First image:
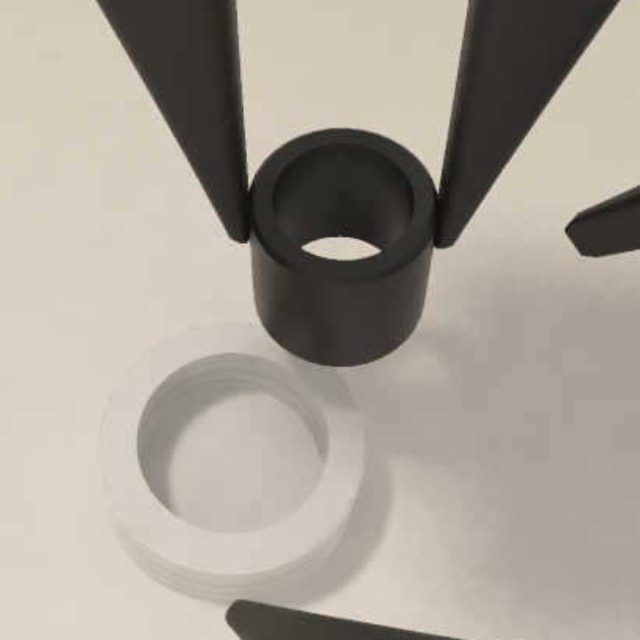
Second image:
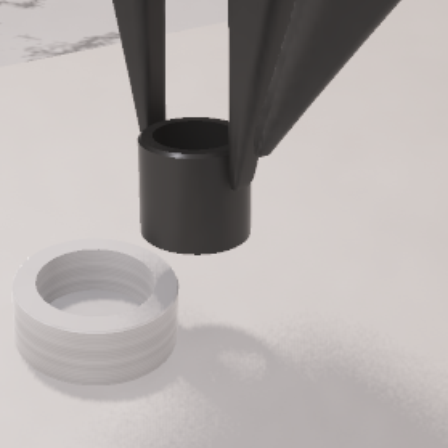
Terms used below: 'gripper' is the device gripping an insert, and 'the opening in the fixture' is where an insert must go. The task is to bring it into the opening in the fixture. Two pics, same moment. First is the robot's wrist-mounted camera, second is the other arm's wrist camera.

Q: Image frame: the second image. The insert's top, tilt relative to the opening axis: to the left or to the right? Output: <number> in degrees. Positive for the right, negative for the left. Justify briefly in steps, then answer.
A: Lower end at (195, 229)
20 mm back along its center line: (194, 139)
If it were straight, that would be at (199, 142)
The difference has a component of 4.8 px to the left
At about 4.99 px/mm, that's 4.8 / 4.99 = 1.0 mm
Its top leans asin(1.0 / 20) = 3° that way, so its lower end points to the right
Answer: -3
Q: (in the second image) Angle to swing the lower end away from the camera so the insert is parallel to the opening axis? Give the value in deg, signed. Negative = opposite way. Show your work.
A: If it were straight, the insert would be seen about 60° from end-on
It's seen about 64° from end-on
Its top leans 64 - 60 = 4° further from the camera, so its lower end points nearer to the camera
Answer: 4
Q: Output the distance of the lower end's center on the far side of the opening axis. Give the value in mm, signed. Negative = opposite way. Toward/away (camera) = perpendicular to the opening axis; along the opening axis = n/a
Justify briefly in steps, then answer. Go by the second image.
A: The second image: lower end at (195, 229), opening at (95, 280)
The first image: lower end at (339, 290), opening at (233, 439)
Let g be the gap along the axis, d the offset away from the second image's camera, and s the offset to the right in the second image
s ≈ 20.9 mm
In the second image it looks 10.7 mm out along the axis: 0.83 g + 0.55 d - 0.04 s = 10.7
In the first image it looks 12.4 mm across the axis (right is positive): -0.76 d + 0.65 s = 12.4
Solving: g = 12.9 mm, d = 1.6 mm
Answer: 1.6
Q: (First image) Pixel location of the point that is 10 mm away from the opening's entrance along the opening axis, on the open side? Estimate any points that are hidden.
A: (236, 408)
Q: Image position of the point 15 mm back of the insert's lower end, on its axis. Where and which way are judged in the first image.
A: (342, 228)
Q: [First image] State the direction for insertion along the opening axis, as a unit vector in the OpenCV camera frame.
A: [-0.09, 0.56, 0.83]
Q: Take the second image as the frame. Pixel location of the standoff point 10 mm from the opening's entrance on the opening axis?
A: (95, 240)
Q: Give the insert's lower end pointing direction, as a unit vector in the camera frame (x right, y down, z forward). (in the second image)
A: [0.05, 0.94, 0.33]
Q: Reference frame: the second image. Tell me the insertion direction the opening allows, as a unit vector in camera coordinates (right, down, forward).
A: [0.01, 0.92, 0.40]
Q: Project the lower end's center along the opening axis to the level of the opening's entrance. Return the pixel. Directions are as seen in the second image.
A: (192, 280)
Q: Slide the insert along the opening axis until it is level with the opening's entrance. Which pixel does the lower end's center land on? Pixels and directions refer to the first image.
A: (329, 334)
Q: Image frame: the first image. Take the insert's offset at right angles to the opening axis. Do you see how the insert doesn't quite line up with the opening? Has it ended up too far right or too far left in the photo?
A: It's ended up too far right.
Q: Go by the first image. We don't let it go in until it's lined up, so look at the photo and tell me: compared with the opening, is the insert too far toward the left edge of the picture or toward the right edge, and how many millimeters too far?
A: Toward the right edge, 10.9 mm
